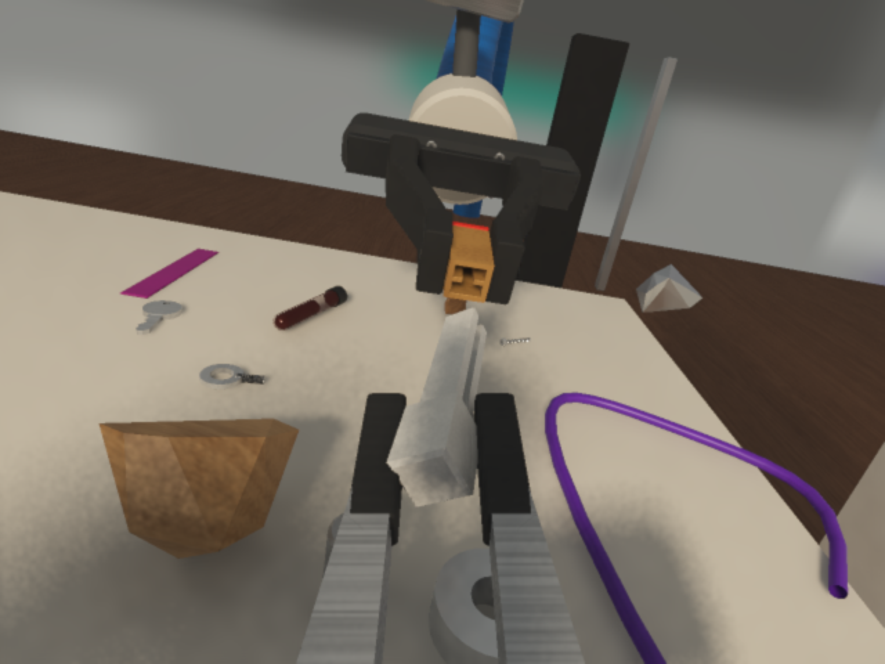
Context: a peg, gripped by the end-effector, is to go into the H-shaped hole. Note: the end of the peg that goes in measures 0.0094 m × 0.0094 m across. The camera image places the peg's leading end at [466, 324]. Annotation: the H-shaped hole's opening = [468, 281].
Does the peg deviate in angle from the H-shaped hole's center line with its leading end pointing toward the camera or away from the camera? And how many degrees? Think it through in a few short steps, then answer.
Leading end at [466, 324]
50 mm back along its center line: [440, 433]
If it were straight, that would be at [472, 448]
The difference has a component of 14.5 px toward the camera
At about 3.12 px/mm, that's 14.5 / 3.12 = 4.6 mm
Its tail end leans asin(4.6 / 50) = 5° that way, so its leading end points away from the camera
=> Away, 5°
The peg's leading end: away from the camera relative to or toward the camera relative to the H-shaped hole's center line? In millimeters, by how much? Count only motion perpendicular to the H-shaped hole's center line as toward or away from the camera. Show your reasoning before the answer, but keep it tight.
Leading end at [466, 324], H-shaped hole at [468, 281]
Gap along the axis ≈ 19.1 mm
Pushed straight in, it lands at [464, 292]
Its miss has a component of 10.5 px away from the camera
Scale that way ≈ 2.61 px/mm
Offset = 10.5 / 2.61 = 4.0 mm
=> Away, 4.0 mm
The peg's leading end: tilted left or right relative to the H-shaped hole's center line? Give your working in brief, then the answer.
Leading end at [466, 324]
50 mm back along its center line: [440, 433]
If it were straight, that would be at [472, 448]
The difference has a component of 30.9 px left
At about 4.45 px/mm, that's 30.9 / 4.45 = 6.9 mm
Its tail end leans asin(6.9 / 50) = 8° that way, so its leading end points right
=> Right
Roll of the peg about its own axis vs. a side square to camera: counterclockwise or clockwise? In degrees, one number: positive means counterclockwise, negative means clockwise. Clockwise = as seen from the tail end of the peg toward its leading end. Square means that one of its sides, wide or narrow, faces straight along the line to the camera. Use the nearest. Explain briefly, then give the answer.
Across its leading end, its midline runs from [452, 329] to [480, 319]
Square to the camera, that would run from [451, 320] to [481, 327]
So it's rolled about 36° counterclockwise
=> 36
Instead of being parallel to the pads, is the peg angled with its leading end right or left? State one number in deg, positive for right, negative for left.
9
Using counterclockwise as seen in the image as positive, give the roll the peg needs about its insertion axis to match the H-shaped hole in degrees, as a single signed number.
-36
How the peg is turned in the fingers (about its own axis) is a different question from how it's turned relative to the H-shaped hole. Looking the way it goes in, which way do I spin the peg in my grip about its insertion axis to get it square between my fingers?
Clockwise
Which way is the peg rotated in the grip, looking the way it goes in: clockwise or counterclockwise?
counterclockwise
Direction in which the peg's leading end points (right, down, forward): [0.16, -0.50, 0.85]
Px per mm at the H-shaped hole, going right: 3.0
